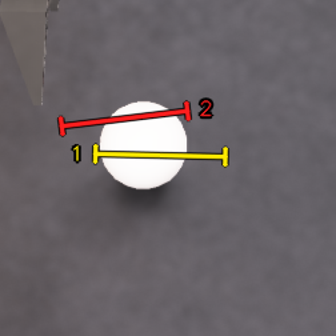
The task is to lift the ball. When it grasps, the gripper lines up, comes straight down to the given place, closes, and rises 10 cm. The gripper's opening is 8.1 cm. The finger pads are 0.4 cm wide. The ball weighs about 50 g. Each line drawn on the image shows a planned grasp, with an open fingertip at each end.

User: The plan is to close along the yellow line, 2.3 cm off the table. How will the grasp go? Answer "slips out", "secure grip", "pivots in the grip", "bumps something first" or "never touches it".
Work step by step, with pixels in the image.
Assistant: Open fingertips: (95, 153) and (225, 156)
Way in: clear.
The fingers overlap it by 3.1 cm from their tips.
Width at the pads: 5.3 cm
Once gripped, the pads press on it head-on.
Weight: about 50 g
Center of mass: (143, 145), 0.5 cm horizontally from the middle of where it's gripped
The pads can hold that.
Answer: secure grip
